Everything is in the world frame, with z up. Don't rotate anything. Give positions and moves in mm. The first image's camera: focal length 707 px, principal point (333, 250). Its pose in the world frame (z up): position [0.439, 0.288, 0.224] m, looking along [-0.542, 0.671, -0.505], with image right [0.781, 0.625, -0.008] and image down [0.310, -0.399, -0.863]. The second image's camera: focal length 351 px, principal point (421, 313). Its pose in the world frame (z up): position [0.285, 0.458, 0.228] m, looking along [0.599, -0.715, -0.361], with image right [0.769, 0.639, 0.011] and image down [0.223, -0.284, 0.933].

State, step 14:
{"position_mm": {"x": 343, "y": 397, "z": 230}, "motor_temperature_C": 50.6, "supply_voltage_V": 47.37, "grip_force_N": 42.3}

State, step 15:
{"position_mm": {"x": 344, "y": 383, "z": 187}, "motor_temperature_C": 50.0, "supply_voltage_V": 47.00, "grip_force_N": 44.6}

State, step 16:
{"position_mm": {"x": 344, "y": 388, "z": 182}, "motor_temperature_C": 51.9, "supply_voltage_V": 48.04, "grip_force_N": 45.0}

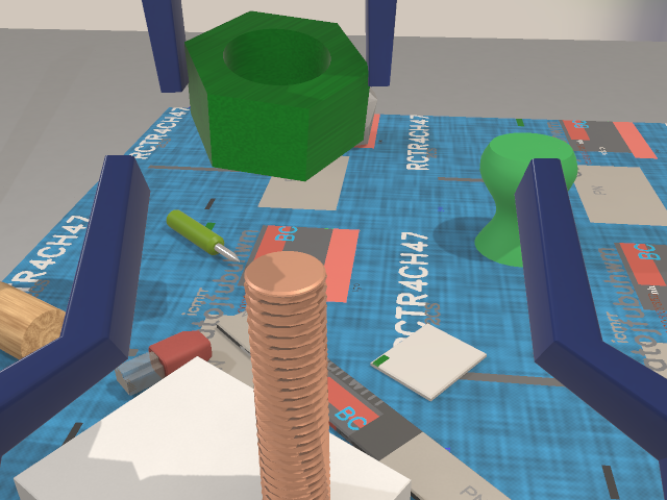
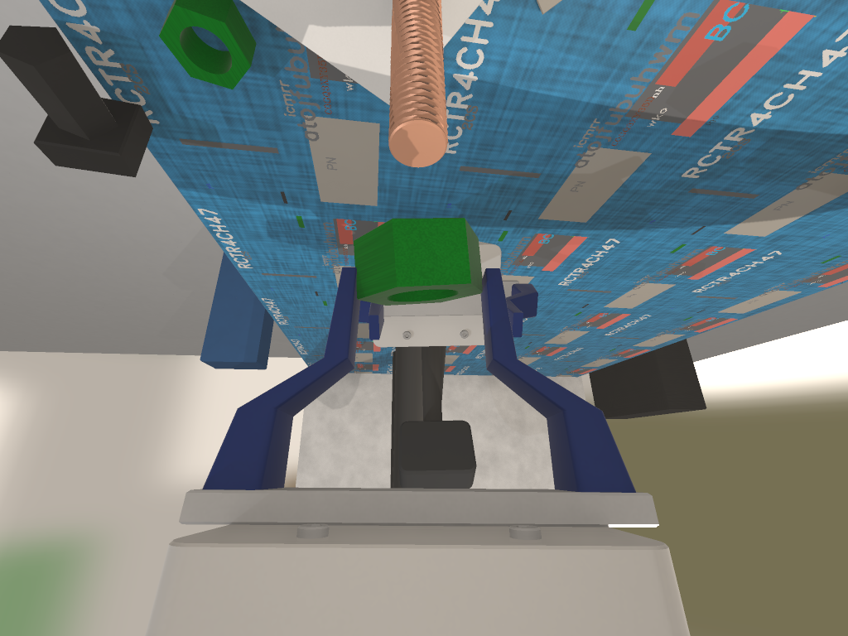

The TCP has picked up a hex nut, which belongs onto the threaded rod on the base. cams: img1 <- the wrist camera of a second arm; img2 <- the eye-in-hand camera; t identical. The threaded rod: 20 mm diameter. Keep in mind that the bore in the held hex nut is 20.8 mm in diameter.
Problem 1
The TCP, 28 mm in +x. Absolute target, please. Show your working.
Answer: Now at {"x": 344, "y": 388, "z": 182}
Move by {"x": 28, "y": 0, "z": 0}
x: 344 + 28 = 372
y: 388 + 0 = 388
z: 182 + 0 = 182
So: {"x": 372, "y": 388, "z": 182}
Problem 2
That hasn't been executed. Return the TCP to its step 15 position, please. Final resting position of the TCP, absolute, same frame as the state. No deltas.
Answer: {"x": 344, "y": 383, "z": 187}
